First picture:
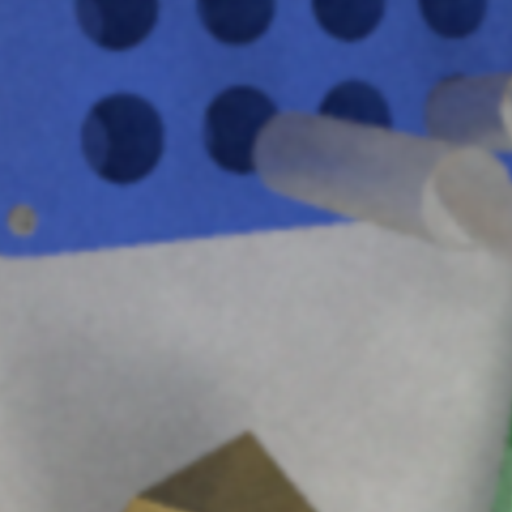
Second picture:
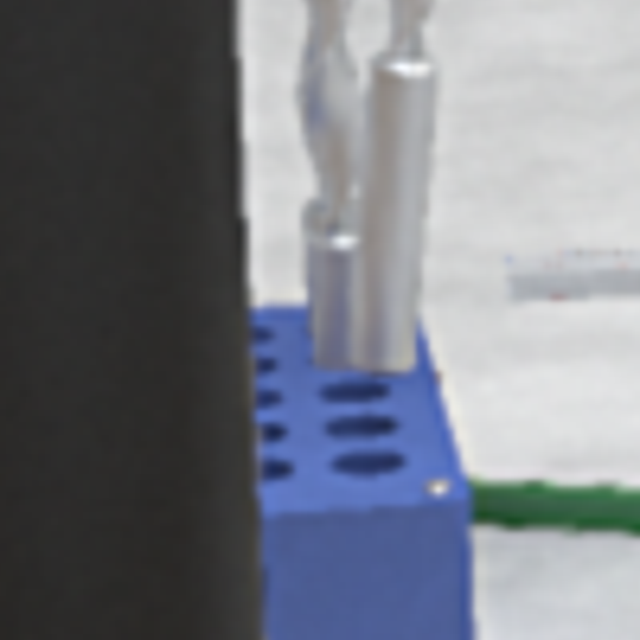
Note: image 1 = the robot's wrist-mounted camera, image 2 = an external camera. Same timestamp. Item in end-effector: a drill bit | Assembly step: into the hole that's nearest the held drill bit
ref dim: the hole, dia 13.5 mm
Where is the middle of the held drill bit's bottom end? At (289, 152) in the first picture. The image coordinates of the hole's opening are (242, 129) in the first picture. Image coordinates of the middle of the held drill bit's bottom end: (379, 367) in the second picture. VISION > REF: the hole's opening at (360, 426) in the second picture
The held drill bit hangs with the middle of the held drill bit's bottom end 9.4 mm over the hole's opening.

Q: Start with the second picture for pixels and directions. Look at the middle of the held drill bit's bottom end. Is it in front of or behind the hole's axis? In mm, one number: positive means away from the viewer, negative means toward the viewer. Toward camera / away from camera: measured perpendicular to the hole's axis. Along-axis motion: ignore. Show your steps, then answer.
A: The second picture: leading end at (379, 367), hole at (360, 426)
The first picture: leading end at (289, 152), hole at (242, 129)
Let g be the gap along the axis, d the offset away from the second picture's camera, and s the offset to the right in the second picture
s ≈ 3.7 mm
In the second picture it looks 10.2 mm out along the axis: 0.95 g + 0.32 d = 10.2
In the first picture it looks 6.7 mm out along the axis: 0.37 g + 0.93 d - 0.08 s = 6.7
Solving: g = 9.5 mm, d = 3.8 mm
Answer: 3.8
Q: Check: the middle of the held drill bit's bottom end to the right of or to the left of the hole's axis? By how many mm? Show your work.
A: Leading end at (379, 367), hole at (360, 426)
Gap along the axis ≈ 9.4 mm
Pushed straight in, it lands at (381, 418)
Its miss has a component of 21.2 px to the right
Scale that way ≈ 5.66 px/mm
Offset = 21.2 / 5.66 = 3.7 mm
Answer: 3.7 mm right
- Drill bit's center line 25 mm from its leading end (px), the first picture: (359, 171)
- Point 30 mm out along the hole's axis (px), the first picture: (322, 121)
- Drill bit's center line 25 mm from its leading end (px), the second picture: (390, 231)
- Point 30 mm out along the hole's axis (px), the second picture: (352, 262)
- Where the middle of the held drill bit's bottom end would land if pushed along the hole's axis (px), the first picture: (265, 154)
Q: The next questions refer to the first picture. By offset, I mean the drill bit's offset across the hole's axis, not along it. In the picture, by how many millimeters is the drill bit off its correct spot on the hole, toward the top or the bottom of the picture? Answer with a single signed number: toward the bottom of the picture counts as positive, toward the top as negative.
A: +4.0 mm
